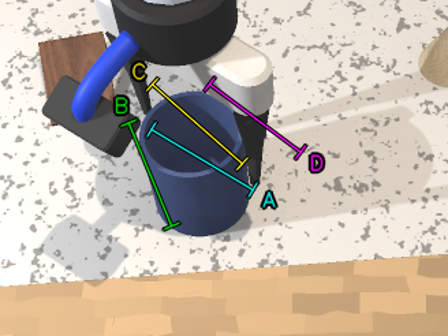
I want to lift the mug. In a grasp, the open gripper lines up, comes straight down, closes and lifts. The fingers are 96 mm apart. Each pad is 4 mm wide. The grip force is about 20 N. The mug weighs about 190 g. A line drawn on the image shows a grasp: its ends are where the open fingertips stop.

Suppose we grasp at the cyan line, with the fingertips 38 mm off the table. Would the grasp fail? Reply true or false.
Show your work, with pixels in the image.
Open fingertips: (151, 129) and (252, 189)
Way in: clear.
The fingers overlap it by 47 mm from their tips.
Width at the pads: 71 mm
Once gripped, the pads press on it about 10° from head-on.
Weight: about 190 g
Center of mass: (204, 164), 3 mm horizontally from the middle of where it's gripped
The pads can hold that.
Answer: false
